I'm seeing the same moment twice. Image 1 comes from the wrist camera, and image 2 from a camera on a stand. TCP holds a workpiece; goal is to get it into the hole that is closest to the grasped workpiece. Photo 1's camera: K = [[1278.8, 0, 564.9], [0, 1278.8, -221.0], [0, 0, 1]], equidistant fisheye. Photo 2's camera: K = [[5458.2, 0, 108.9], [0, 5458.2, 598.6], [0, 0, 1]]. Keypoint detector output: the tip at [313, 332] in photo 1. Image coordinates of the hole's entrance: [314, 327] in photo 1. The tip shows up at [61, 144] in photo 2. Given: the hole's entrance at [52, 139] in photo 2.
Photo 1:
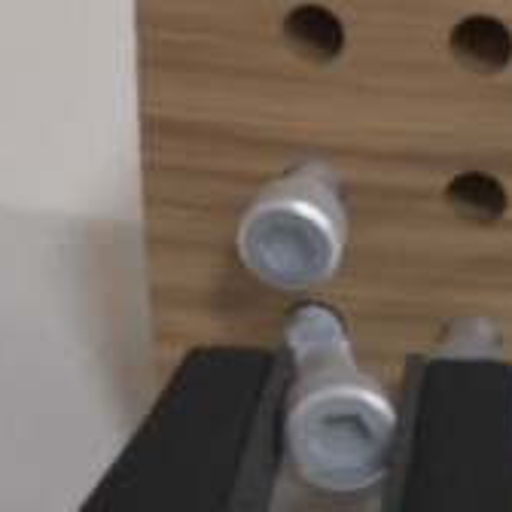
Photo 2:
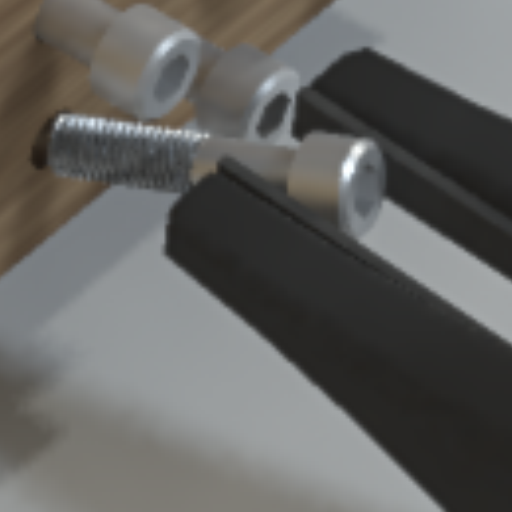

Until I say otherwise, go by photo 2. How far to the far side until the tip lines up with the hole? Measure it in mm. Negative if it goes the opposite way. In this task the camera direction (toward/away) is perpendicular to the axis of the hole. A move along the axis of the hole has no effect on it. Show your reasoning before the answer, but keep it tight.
Photo 2: tip at [61, 144], hole at [52, 139]
Photo 1: tip at [313, 332], hole at [314, 327]
Let g be the gap along the axis, d the offset away from photo 2's camera, and s the offset downward in photo 2
s ≈ 0.0 mm
In photo 2 it looks 0.8 mm out along the axis: 0.89 g + 0.45 d = 0.8
In photo 1 it looks 0.0 mm across the axis (right is positive): 0.82 d - 0.57 s = 0.0
Solving: g = 0.9 mm, d = 0.0 mm
Answer: 0.0
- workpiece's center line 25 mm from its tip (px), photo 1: [341, 435]
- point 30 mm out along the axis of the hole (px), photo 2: [357, 322]
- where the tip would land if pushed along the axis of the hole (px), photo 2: [52, 138]
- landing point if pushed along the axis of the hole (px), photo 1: [315, 327]
